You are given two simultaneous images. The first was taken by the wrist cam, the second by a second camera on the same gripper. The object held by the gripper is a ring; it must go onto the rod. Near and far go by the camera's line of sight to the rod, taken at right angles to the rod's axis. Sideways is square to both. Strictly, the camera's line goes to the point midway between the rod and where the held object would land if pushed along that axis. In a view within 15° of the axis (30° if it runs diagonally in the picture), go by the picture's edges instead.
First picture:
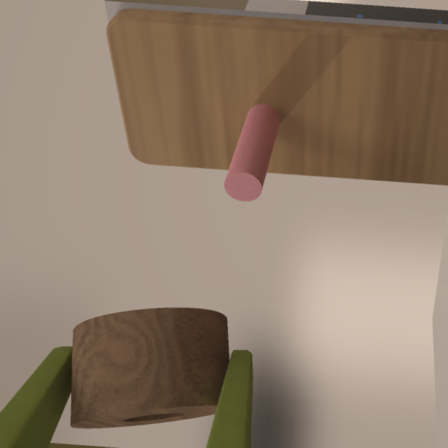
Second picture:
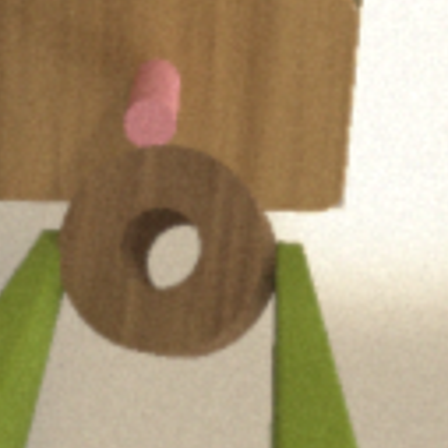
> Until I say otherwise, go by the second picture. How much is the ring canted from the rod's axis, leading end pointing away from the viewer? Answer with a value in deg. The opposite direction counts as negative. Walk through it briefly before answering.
Leading end at (184,262)
10 mm back along its center line: (170,254)
If it were straight, that would be at (183,290)
The difference has a component of 31.0 px toward the viewer
At about 6.49 px/mm, that's 31.0 / 6.49 = 4.8 mm
Its back end leans asin(4.8 / 10) = 29° that way, so its leading end points away from the viewer
Answer: +29
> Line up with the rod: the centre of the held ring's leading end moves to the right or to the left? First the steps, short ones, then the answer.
Leading end at (184,262), rod at (150,124)
Gap along the axis ≈ 50.9 mm
Pushed straight on, it lands at (188,155)
Its miss has a component of 41.4 px to the right
Scale that way ≈ 5.28 px/mm
Offset = 41.4 / 5.28 = 7.8 mm
Answer: Left
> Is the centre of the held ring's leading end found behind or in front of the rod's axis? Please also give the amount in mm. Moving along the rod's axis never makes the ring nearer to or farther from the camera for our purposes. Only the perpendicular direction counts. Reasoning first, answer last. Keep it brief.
The second picture: leading end at (184,262), rod at (150,124)
The first picture: leading end at (152,324), rod at (243,187)
Let g be the gap along the axis, d the offset away from the second picture's camera, and s the offset to the right in the second picture
s ≈ 7.8 mm
In the second picture it looks 19.6 mm out along the axis: 0.29 g + 0.95 d - 0.06 s = 19.6
In the first picture it looks 30.5 mm out along the axis: 0.65 g - 0.74 d + 0.17 s = 30.5
Solving: g = 51.2 mm, d = 5.5 mm
Answer: 5.5 mm behind
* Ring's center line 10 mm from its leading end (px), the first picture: (153,377)
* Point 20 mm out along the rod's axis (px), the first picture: (226,240)
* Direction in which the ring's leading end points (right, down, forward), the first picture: [-0.13, -0.92, 0.38]
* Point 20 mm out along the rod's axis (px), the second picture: (145,157)
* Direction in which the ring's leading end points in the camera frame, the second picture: [0.14, 0.19, 0.97]
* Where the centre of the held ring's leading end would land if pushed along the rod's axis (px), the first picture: (211,166)
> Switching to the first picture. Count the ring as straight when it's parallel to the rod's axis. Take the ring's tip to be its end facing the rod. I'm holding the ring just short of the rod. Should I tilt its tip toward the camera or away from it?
Away from the camera.
